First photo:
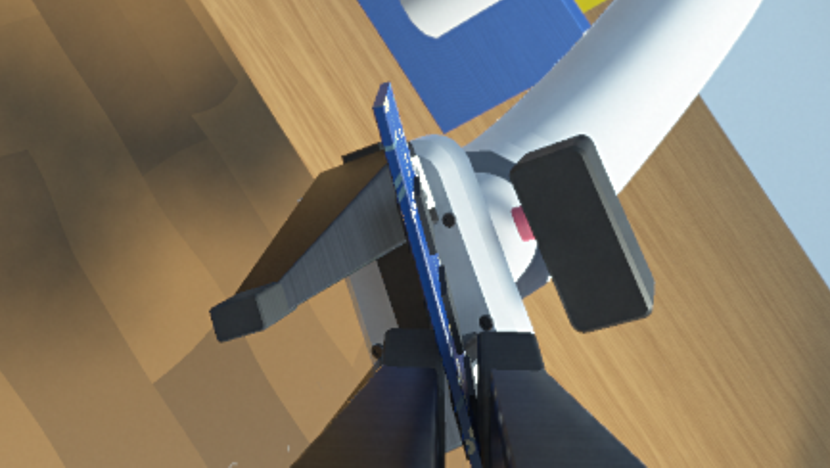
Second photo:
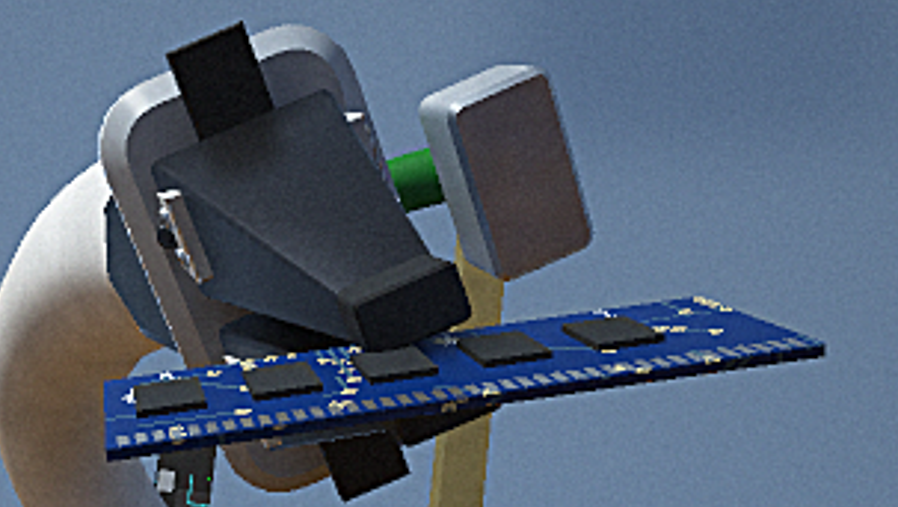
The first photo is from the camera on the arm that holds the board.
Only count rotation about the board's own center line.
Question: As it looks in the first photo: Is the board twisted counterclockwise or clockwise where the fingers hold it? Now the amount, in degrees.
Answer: Counterclockwise, 15°
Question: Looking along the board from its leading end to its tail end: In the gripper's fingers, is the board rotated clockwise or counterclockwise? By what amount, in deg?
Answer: Clockwise, 15°
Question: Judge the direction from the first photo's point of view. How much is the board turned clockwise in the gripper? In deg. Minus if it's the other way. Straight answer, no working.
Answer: -15
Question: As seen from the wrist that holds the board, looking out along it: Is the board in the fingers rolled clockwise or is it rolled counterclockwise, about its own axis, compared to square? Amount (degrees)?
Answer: Counterclockwise, 15°
